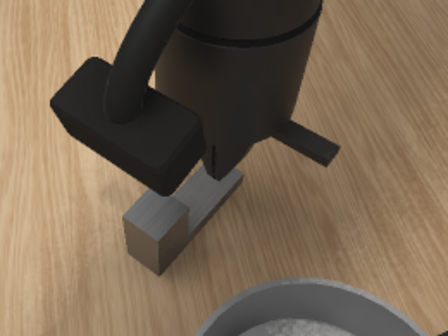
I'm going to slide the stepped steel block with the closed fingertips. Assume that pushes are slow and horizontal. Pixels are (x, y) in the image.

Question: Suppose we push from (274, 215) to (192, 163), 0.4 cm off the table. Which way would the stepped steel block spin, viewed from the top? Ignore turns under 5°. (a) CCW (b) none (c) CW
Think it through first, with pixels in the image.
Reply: In the image, it goes mostly left.
The center of mass is at (173, 218). Projected to the push's height, it's at (173, 228).
The push's line passes above the center of mass.
Pushing left, above the center of mass, turns it counterclockwise.
Answer: a
